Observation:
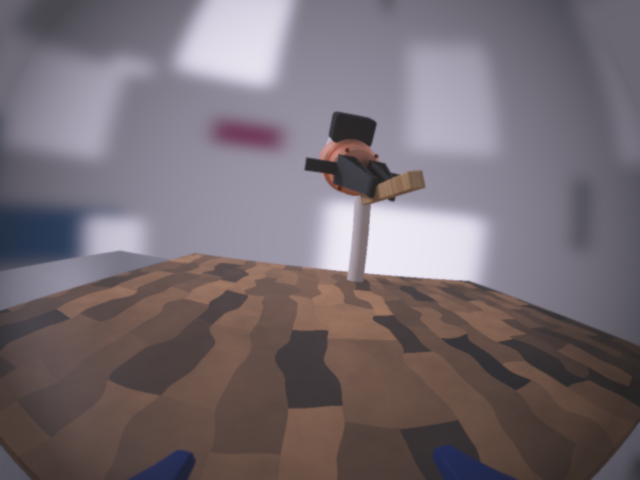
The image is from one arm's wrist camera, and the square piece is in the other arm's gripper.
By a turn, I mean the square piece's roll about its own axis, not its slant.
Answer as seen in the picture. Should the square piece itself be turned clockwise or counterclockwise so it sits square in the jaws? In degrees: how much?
clockwise, 16 degrees
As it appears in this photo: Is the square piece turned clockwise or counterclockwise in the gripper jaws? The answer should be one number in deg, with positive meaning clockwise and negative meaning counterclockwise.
-16
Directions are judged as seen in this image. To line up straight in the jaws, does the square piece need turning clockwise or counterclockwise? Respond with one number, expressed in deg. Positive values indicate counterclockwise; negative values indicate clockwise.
-16
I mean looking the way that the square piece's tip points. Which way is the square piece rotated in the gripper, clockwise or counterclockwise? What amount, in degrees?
clockwise, 16 degrees
